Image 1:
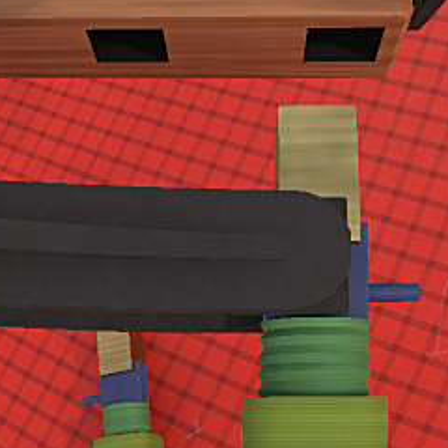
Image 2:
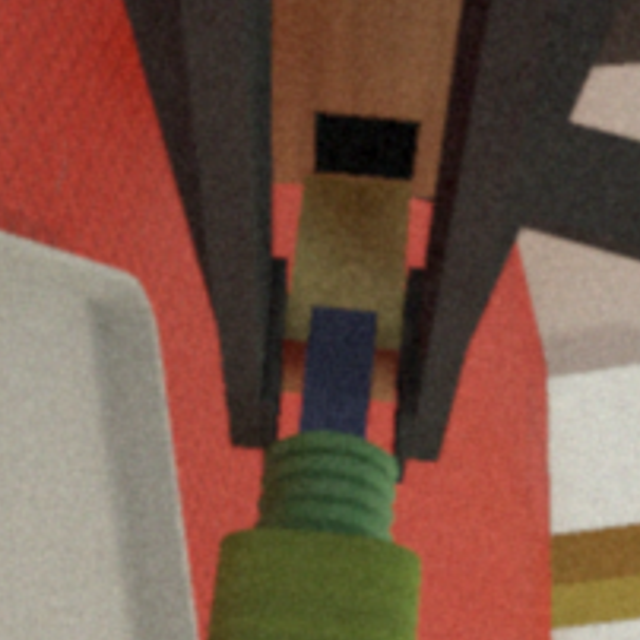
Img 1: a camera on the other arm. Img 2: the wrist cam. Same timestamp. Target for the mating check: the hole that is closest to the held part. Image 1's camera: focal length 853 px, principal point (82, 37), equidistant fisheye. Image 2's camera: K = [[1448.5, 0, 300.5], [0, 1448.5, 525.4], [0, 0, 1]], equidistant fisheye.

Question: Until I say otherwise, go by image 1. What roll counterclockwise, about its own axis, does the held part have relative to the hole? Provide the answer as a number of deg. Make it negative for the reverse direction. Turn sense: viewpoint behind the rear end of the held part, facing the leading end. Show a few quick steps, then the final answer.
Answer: Across its leading end, its midline runs from (278, 119) to (349, 118)
Matched to the hole, that would run from (278, 119) to (349, 118)
So it's rolled about 0°
=> 0
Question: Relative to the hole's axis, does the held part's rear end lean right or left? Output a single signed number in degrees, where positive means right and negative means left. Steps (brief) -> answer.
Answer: Leading end at (314, 119)
30 mm back along its center line: (315, 335)
If it were straight, that would be at (315, 335)
The difference has a component of 0.0 px left
At about 7.73 px/mm, that's 0.0 / 7.73 = 0.0 mm
Its rear end leans asin(0.0 / 30) = 0° that way
=> 0
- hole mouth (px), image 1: (342, 45)
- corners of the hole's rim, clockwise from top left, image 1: (307, 27), (385, 27), (374, 61), (302, 62)
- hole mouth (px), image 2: (365, 147)
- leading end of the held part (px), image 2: (355, 208)
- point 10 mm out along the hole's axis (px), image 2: (357, 224)
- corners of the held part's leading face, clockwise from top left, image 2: (306, 174), (409, 184), (402, 240), (305, 231)
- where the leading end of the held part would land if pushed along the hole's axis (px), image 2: (364, 120)
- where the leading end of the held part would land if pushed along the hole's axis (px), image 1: (311, 46)
